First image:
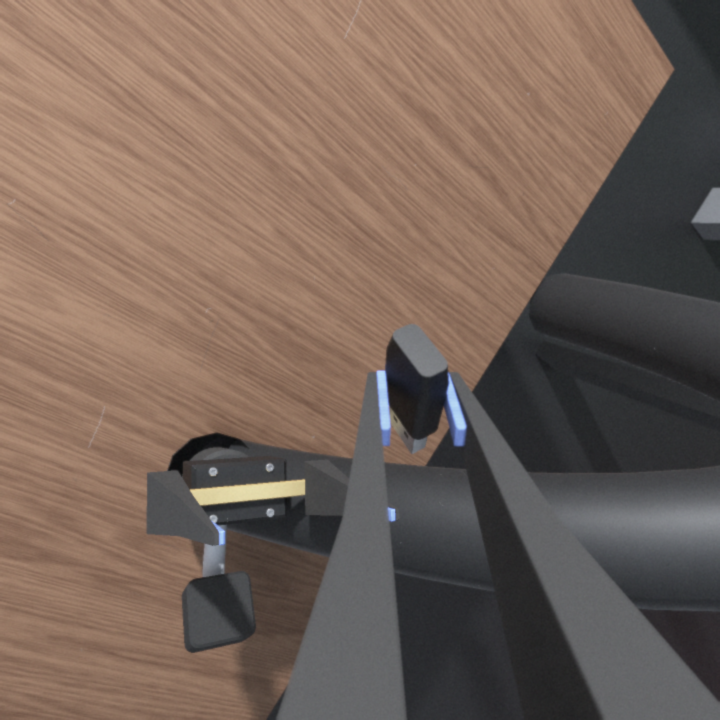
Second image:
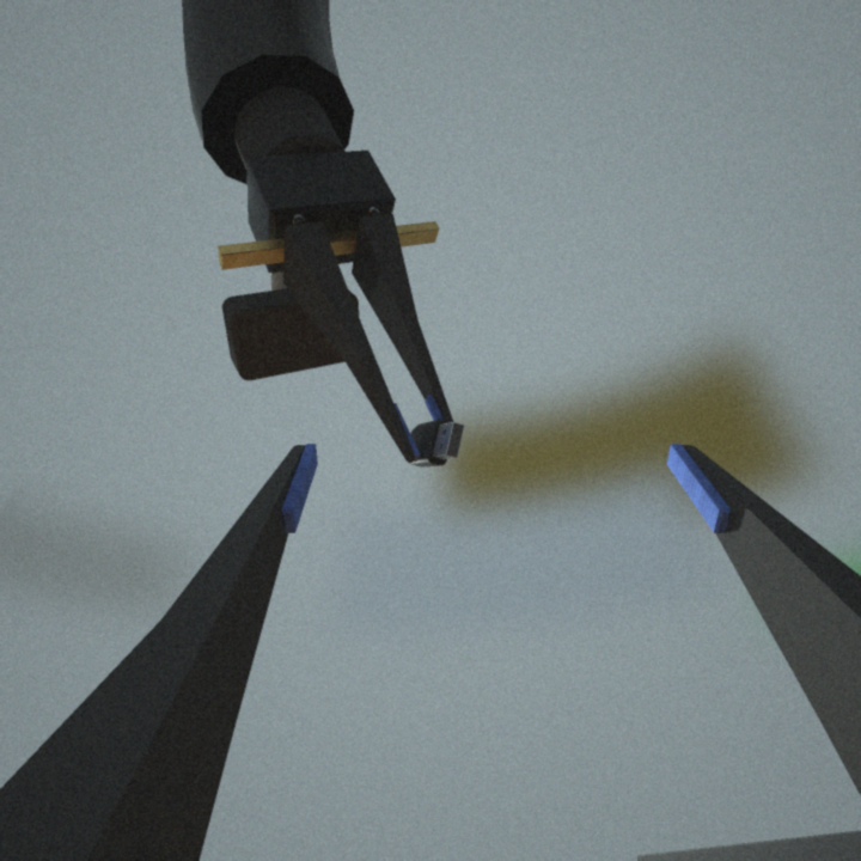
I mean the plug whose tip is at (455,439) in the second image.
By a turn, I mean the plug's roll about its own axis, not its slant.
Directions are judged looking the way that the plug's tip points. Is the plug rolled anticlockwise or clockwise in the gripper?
Anticlockwise

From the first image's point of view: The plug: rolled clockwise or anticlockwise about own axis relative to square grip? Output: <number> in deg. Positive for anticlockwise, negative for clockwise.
29
